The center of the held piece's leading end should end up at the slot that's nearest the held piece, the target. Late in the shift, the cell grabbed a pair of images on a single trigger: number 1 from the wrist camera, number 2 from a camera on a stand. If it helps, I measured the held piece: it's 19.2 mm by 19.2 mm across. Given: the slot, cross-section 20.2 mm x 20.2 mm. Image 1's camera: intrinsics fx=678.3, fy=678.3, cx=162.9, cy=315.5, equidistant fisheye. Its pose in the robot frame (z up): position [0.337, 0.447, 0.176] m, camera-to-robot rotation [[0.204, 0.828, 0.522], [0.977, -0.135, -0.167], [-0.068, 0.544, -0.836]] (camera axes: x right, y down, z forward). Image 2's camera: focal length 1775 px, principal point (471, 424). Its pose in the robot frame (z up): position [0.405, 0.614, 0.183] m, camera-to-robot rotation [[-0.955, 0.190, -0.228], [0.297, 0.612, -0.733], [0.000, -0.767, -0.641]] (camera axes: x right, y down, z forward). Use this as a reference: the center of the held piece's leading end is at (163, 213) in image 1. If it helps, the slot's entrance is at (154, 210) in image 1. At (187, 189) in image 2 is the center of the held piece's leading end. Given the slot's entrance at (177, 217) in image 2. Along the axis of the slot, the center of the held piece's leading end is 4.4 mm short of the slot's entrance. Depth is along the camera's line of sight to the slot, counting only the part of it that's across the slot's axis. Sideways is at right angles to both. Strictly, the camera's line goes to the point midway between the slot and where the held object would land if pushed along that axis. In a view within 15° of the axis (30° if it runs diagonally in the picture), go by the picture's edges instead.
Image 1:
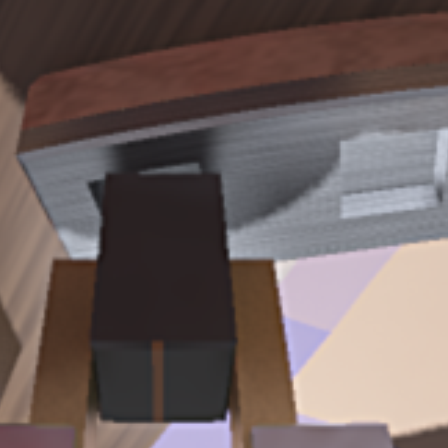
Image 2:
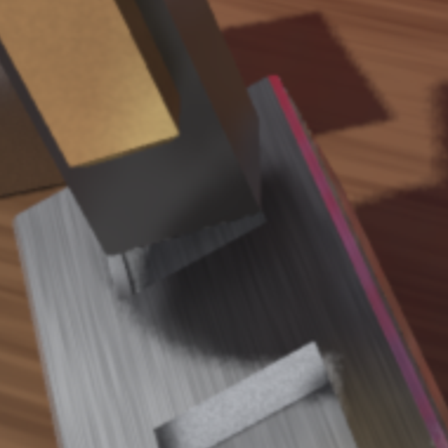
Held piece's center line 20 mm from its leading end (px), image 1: (163, 297)
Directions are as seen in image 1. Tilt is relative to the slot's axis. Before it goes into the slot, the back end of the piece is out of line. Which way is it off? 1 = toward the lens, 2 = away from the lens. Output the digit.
1
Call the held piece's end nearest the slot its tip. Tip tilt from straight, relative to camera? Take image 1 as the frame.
7° away from the camera.
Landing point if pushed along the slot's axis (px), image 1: (162, 196)
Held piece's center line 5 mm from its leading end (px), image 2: (171, 157)
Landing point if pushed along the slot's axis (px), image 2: (204, 215)
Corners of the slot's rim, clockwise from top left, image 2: (95, 214), (232, 138), (266, 221), (119, 302)
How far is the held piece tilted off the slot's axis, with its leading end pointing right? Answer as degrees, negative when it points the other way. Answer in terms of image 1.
1
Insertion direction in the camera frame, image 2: [0.37, 0.63, 0.68]
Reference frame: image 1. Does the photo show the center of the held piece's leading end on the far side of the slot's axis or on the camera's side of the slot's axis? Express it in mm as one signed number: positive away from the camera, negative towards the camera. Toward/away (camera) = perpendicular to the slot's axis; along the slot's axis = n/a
-3.7
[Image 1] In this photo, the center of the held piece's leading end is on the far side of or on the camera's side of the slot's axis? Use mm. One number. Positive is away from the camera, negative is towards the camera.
-3.7
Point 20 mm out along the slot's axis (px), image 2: (94, 95)
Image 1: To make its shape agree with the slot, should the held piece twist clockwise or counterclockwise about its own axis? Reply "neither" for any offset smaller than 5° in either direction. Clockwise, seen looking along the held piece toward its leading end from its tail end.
Counterclockwise
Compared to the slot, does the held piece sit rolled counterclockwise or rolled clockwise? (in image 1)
Clockwise
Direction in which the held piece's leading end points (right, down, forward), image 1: [0.00, -0.76, 0.66]
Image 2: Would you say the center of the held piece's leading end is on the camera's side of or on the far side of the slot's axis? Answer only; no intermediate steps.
Camera's side
